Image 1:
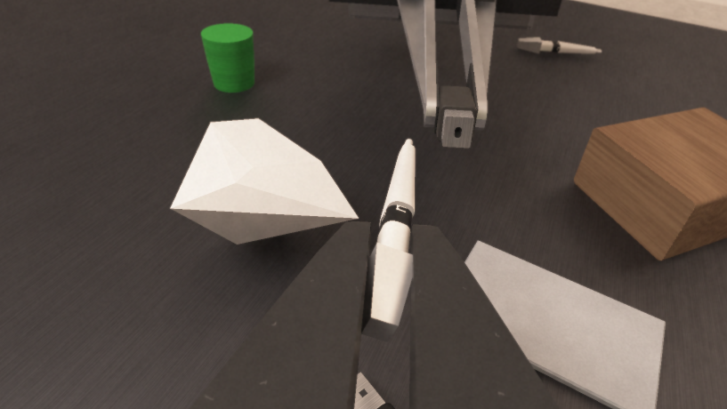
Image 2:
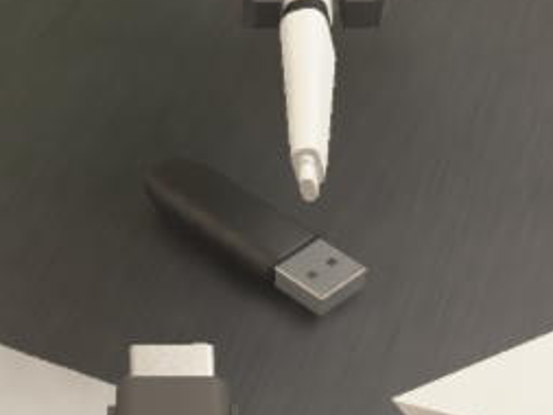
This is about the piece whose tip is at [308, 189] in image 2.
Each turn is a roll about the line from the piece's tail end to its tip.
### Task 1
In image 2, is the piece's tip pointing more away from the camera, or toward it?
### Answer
toward

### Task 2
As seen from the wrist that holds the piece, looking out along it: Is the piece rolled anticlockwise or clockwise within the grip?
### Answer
clockwise

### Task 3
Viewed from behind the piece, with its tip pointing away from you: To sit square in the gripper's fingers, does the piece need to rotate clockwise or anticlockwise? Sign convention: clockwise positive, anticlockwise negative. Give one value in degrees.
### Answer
-18.5

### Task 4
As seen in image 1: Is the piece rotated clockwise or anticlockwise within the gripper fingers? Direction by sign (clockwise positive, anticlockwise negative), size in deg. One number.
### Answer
+18.5
